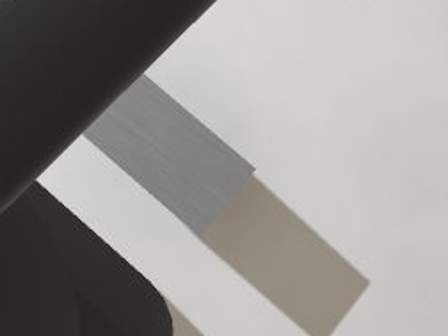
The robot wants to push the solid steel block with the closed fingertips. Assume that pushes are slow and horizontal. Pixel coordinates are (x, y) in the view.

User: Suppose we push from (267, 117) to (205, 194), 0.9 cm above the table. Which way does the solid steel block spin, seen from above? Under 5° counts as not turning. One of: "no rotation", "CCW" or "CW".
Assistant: CW
